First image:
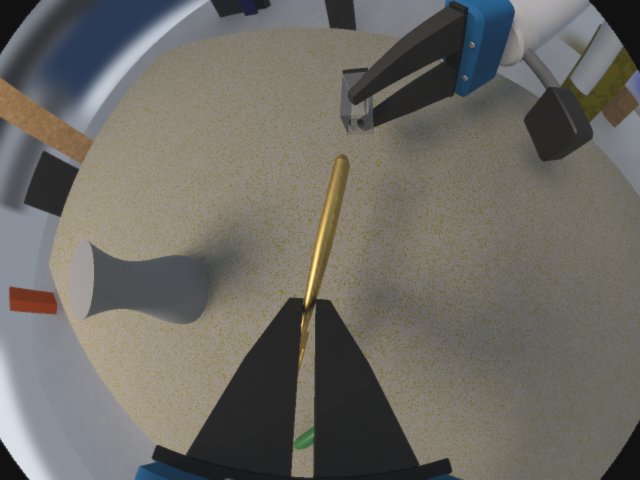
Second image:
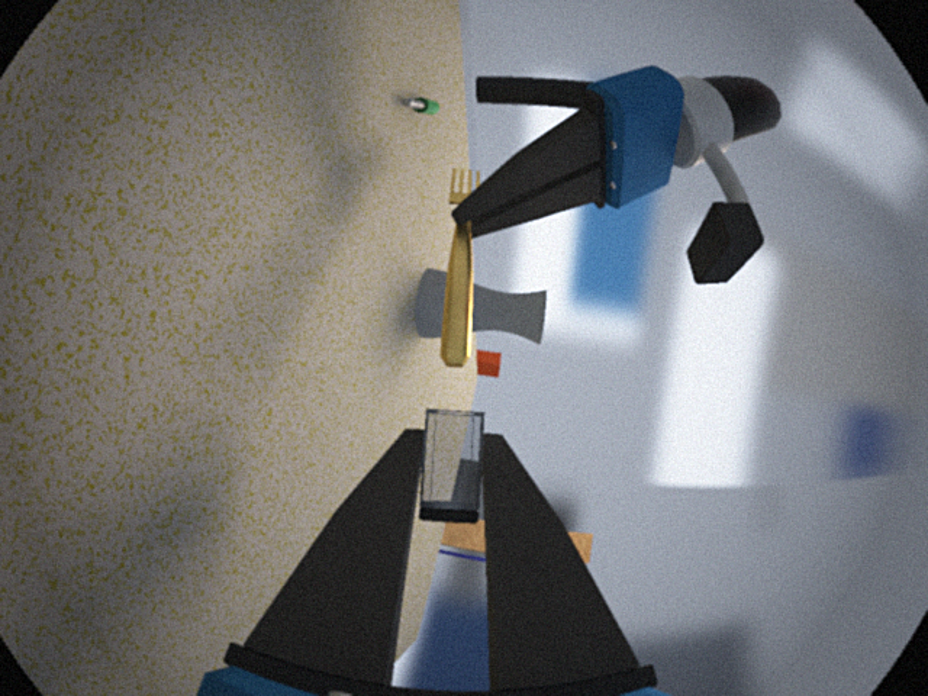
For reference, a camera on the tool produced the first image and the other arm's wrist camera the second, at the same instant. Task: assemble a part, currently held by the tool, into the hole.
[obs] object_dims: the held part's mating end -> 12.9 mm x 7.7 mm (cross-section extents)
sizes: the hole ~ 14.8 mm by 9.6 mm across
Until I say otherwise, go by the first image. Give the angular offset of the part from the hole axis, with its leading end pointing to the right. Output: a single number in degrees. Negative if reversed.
8
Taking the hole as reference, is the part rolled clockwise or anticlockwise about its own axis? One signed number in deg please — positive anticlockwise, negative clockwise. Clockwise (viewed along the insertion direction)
2
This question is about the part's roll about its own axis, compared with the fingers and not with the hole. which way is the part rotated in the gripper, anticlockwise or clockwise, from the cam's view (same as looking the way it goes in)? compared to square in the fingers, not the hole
anticlockwise
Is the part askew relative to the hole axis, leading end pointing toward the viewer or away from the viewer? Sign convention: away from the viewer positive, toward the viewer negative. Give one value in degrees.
-2
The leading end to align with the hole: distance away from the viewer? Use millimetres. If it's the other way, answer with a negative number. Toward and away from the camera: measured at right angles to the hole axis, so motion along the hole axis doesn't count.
-3
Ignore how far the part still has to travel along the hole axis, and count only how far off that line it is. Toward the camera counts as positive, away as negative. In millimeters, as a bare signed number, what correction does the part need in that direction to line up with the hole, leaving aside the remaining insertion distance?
3
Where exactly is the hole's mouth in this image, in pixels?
[357, 125]
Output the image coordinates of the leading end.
[343, 157]
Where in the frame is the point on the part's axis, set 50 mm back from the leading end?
[324, 242]
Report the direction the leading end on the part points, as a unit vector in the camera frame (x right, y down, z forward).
[0.23, -0.97, 0.00]
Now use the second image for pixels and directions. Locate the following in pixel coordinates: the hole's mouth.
[455, 412]
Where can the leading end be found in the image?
[454, 365]
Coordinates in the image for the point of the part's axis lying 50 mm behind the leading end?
[459, 272]
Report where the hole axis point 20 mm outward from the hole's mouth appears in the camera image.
[458, 363]
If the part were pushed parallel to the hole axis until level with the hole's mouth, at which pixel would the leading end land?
[451, 414]
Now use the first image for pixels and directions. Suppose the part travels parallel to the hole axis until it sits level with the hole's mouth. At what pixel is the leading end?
[345, 127]
